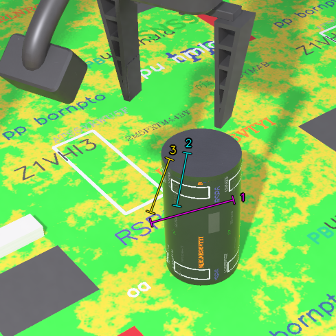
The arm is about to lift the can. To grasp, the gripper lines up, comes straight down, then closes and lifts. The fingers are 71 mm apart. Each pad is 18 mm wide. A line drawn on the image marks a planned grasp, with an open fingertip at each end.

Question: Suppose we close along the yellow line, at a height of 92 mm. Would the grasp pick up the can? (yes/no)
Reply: no
